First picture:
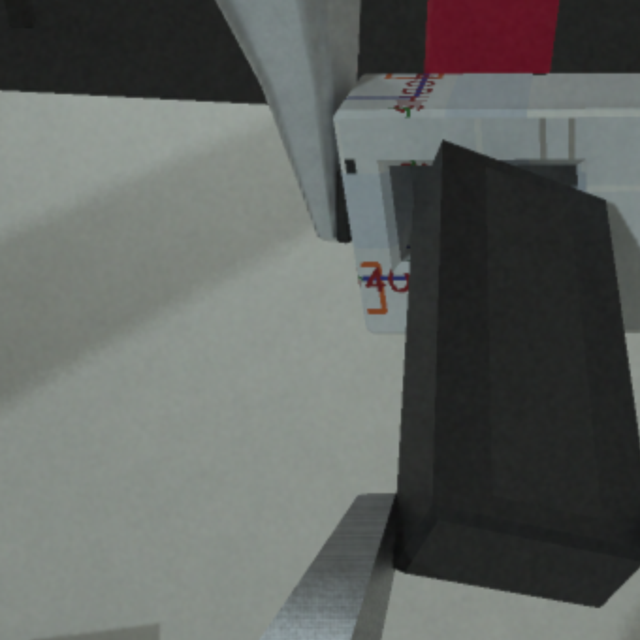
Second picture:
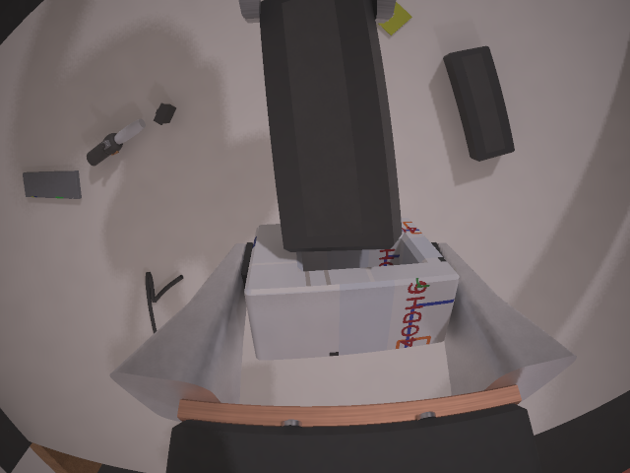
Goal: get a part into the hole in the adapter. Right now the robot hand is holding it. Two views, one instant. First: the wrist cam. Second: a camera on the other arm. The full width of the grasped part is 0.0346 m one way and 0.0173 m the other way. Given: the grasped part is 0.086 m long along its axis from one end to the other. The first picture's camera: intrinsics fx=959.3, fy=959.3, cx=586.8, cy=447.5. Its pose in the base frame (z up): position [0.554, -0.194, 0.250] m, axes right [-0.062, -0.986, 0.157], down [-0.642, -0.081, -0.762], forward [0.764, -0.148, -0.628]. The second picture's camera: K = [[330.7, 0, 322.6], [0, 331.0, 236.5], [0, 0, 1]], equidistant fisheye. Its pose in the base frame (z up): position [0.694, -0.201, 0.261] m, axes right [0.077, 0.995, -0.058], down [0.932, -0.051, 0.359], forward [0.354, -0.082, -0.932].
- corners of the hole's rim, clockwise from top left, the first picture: [387, 168], [577, 167], [578, 264], [399, 265]
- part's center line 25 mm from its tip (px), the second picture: [336, 166]
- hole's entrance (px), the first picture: [485, 218]
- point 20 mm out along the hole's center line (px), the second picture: [359, 193]
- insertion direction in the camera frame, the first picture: [0.00, -0.58, 0.81]
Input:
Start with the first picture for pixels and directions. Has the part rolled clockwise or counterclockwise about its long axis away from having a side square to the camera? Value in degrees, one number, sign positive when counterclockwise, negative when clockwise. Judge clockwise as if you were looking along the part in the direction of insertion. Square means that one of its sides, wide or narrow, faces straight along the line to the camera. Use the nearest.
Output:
-25.0
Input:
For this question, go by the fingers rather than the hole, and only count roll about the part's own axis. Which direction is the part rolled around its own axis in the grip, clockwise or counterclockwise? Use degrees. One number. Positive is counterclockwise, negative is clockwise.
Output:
-26.8
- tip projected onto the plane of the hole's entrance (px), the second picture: [344, 258]
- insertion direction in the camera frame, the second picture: [0.01, 0.91, 0.42]
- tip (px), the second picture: [344, 245]
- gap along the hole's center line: 5 mm
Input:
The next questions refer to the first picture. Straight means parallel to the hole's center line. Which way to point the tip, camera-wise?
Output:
Away from the camera.
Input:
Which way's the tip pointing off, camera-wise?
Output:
Toward the camera.
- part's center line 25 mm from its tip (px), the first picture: [513, 283]
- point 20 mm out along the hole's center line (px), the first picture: [477, 258]
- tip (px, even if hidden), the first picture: [509, 199]
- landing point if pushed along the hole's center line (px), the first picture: [511, 191]
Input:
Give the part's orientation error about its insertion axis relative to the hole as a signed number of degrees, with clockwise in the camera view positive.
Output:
26.2°
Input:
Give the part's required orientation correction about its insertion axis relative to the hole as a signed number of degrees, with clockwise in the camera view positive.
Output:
-26.2°
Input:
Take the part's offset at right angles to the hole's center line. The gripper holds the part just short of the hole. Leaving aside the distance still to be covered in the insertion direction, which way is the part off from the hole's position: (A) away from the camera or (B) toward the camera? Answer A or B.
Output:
B
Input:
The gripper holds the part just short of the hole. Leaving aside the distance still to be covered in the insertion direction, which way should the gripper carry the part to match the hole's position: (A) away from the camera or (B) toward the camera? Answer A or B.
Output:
A
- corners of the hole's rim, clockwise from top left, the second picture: [300, 239], [401, 233], [421, 260], [303, 268]
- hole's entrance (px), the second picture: [358, 249]
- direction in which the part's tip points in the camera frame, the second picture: [0.11, 0.98, 0.16]
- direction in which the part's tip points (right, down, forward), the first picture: [-0.08, -0.78, 0.62]
